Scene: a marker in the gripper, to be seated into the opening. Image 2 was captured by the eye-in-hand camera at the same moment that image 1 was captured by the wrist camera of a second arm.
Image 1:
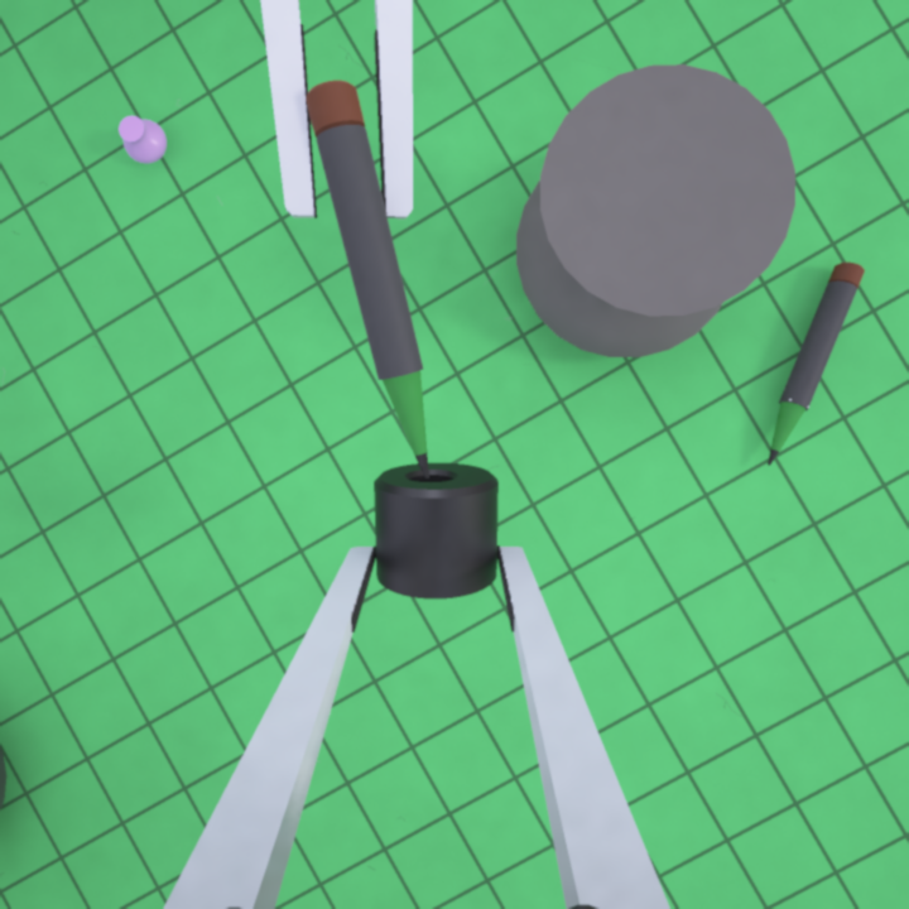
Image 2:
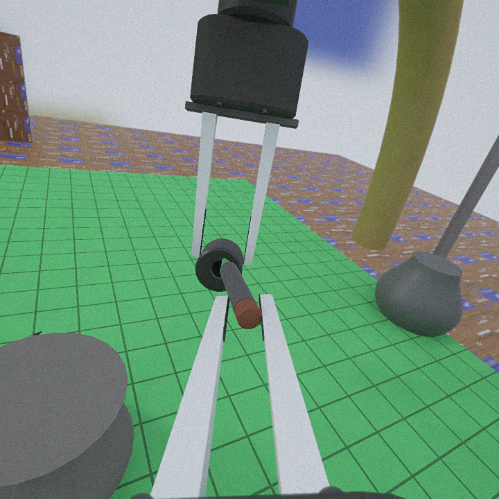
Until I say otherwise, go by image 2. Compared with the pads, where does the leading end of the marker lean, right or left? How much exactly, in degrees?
12 degrees left

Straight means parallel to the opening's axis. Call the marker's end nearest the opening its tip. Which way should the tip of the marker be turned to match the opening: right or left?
Right

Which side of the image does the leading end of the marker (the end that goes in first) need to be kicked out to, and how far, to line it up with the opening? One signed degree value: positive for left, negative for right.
-12°

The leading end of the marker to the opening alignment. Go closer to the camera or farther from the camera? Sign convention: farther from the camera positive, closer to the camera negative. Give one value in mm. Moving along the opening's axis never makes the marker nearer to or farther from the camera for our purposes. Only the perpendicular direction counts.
+11.2

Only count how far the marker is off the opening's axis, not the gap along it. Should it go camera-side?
No.
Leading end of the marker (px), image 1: (426, 478)
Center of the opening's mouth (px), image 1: (431, 475)
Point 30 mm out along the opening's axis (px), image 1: (430, 376)
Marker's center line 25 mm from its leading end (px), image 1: (405, 392)
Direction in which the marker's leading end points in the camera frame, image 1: [0.22, 0.95, 0.23]
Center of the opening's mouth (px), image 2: (220, 269)
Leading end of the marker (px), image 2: (223, 257)
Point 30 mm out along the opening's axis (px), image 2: (215, 284)
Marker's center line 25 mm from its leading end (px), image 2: (227, 267)
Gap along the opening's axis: 2.1 mm
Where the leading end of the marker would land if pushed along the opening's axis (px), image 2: (223, 256)
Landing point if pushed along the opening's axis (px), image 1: (427, 485)

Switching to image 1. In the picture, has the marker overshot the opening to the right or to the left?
It has overshot to the left.

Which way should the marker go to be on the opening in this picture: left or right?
right
